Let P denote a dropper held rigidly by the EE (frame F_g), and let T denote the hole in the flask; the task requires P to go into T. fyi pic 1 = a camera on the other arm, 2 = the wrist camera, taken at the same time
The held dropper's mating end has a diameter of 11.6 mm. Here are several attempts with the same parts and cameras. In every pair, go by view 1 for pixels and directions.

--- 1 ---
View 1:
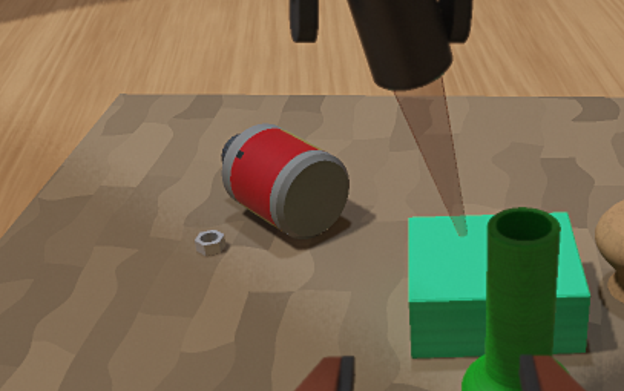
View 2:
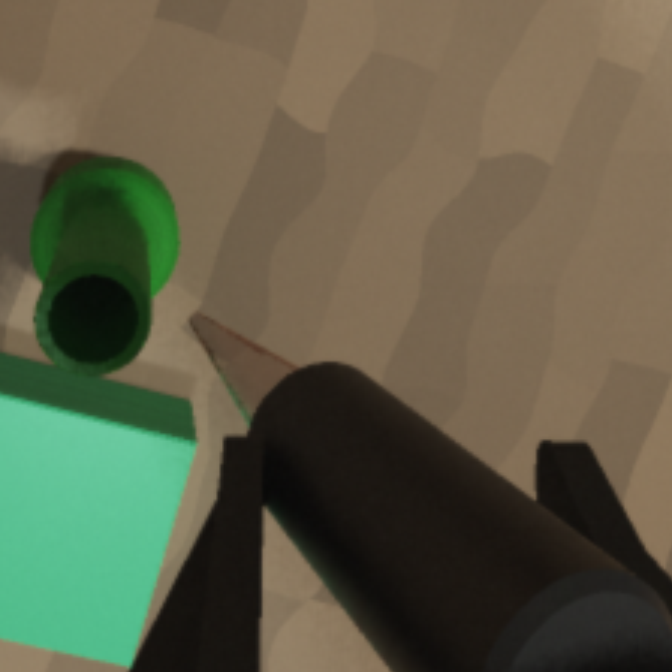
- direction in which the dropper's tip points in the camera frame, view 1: [0.26, 0.75, 0.60]

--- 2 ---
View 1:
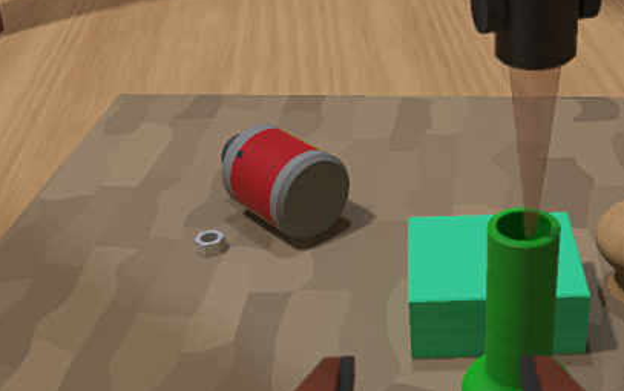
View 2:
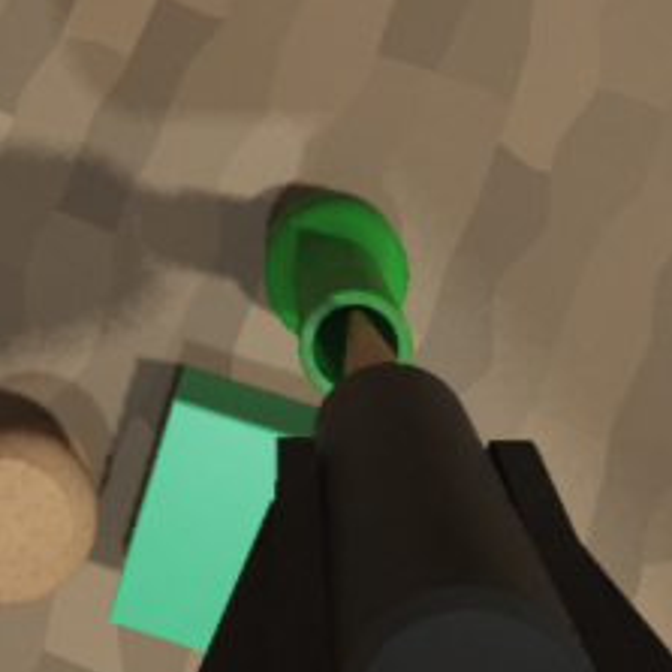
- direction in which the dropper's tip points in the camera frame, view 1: [0.04, 0.84, 0.54]

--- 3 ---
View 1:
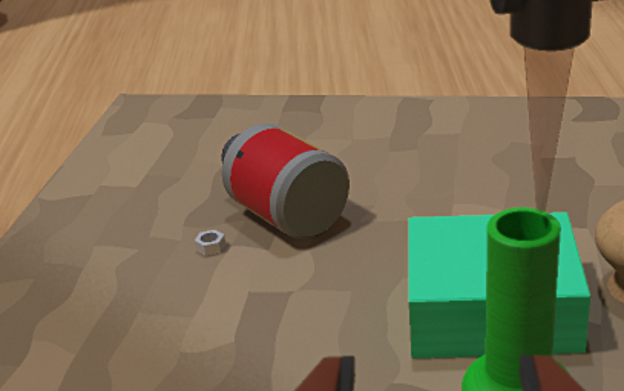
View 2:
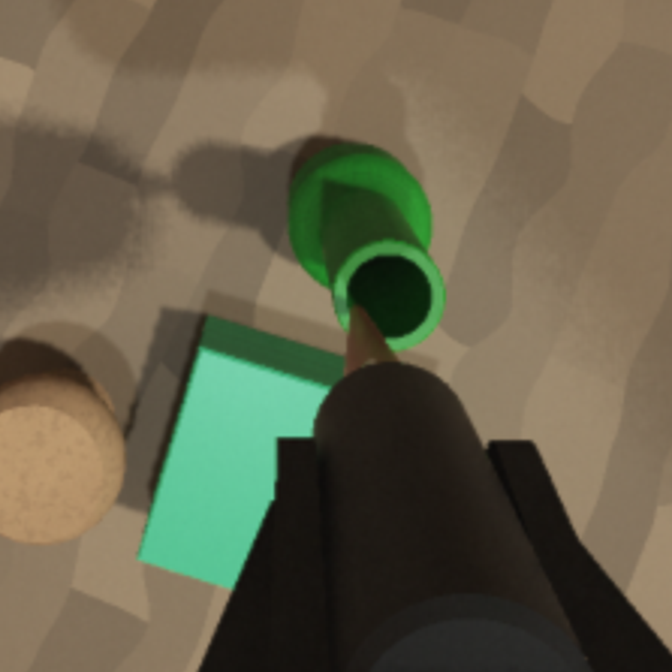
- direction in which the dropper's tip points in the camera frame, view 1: [0.03, 0.82, 0.57]
